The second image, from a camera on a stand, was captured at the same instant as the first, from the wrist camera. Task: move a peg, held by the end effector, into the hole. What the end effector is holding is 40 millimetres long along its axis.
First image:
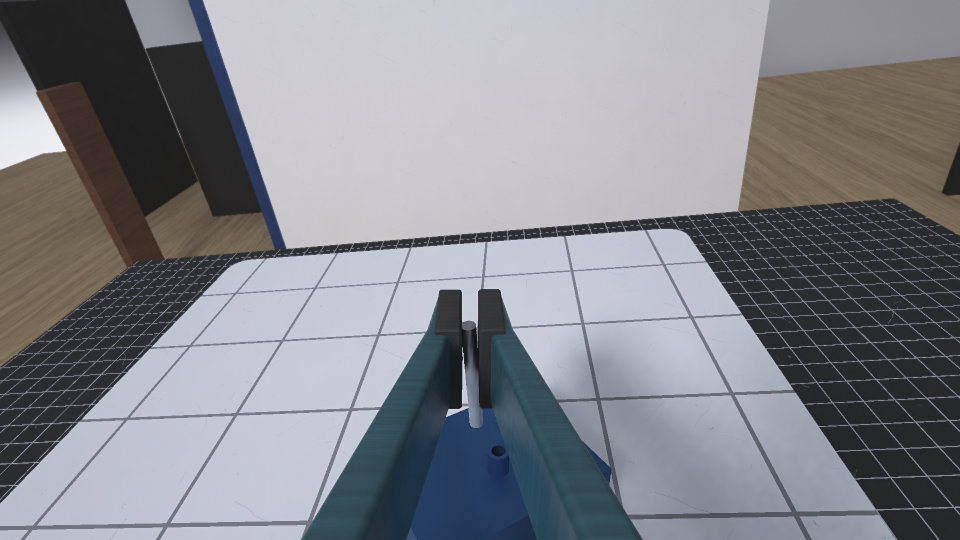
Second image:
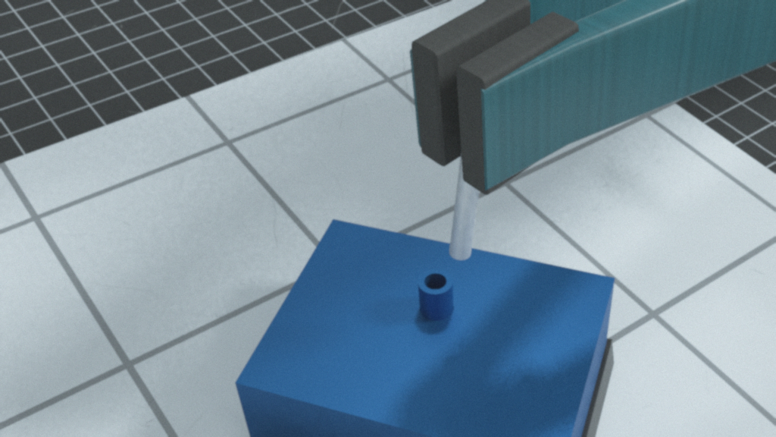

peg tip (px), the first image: [476, 422]
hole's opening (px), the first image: [498, 450]
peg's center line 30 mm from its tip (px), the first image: [470, 352]
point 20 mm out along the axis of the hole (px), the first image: [498, 403]
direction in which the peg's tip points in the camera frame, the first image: [0.05, 0.84, 0.54]
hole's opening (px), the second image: [435, 281]
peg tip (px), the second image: [459, 252]
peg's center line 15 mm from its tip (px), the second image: [467, 193]
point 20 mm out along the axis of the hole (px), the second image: [432, 210]
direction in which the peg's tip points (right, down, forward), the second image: [-0.05, 0.76, 0.64]
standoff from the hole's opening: 13.0 mm
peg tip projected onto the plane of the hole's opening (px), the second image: [460, 297]
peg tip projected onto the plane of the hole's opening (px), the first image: [476, 452]

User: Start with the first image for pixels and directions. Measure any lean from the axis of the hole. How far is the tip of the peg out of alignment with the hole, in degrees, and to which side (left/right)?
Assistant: 2 degrees, right

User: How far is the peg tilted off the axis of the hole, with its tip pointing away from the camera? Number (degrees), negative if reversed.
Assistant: 6

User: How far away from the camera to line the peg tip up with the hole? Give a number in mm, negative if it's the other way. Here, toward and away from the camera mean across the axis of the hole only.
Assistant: 0.9

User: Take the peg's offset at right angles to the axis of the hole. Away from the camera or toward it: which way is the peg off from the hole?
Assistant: toward
